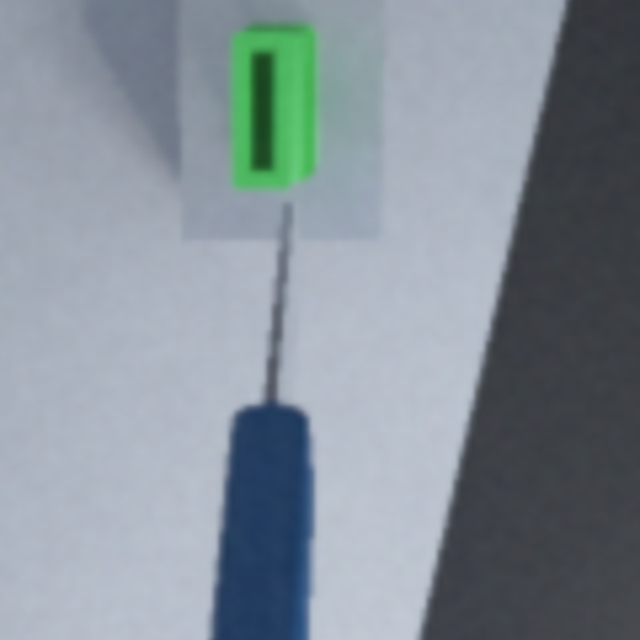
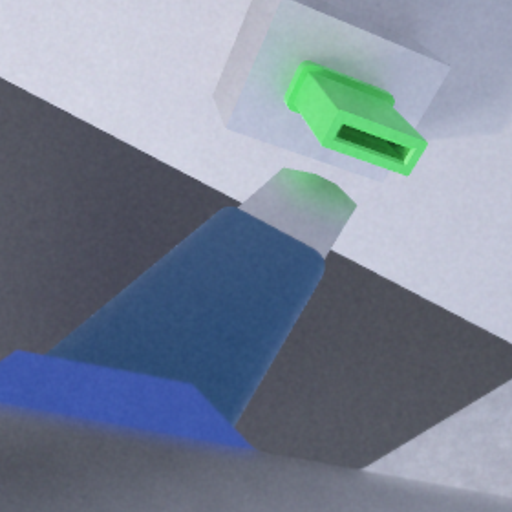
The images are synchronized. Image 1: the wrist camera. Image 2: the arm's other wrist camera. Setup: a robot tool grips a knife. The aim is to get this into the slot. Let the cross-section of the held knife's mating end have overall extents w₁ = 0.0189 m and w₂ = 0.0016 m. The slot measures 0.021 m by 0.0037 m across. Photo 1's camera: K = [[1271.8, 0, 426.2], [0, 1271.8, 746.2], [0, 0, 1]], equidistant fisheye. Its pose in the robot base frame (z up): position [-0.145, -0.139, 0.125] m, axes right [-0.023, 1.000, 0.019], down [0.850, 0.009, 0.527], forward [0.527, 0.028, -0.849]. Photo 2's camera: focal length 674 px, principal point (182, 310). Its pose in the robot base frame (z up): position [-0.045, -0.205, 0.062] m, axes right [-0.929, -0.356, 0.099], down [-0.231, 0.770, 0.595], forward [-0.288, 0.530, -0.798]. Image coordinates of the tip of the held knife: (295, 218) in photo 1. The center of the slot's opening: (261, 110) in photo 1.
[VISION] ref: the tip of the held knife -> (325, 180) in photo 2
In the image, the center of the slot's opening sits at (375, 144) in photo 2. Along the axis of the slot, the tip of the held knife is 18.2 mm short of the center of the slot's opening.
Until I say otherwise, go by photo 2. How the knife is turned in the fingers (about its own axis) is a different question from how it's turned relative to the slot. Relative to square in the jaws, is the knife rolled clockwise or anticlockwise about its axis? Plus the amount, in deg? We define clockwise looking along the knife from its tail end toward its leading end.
Clockwise, 5 degrees
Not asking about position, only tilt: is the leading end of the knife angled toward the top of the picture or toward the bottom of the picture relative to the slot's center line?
Down
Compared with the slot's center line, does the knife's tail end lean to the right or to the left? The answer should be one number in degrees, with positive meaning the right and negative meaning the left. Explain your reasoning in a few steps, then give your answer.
Leading end at (325, 180)
50 mm back along its center line: (267, 249)
If it were straight, that would be at (400, 303)
The difference has a component of 129.3 px to the left
At about 5.48 px/mm, that's 129.3 / 5.48 = 23.6 mm
Its tail end leans asin(23.6 / 50) = 28° that way, so its leading end points to the right
Answer: -28
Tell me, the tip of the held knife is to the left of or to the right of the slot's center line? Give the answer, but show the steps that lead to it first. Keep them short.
Leading end at (325, 180), slot at (375, 144)
Gap along the axis ≈ 18.2 mm
Pushed straight in, it lands at (306, 149)
Its miss has a component of 67.9 px to the left
Scale that way ≈ 3.74 px/mm
Offset = 67.9 / 3.74 = 18.2 mm
Answer: Left
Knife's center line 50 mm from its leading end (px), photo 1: (275, 449)
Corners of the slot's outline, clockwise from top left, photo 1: (250, 51), (272, 51), (272, 169), (251, 170)
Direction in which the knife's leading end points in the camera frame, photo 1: [-0.01, -0.88, 0.47]
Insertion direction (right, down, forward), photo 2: [-0.10, -0.59, 0.80]
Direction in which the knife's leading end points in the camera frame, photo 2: [0.38, -0.40, 0.83]
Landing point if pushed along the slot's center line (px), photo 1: (304, 203)
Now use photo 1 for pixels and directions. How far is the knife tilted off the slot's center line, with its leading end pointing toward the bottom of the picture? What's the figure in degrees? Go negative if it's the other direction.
-30
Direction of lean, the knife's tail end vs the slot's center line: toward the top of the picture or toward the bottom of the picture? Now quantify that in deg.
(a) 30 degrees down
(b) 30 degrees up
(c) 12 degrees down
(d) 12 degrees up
a
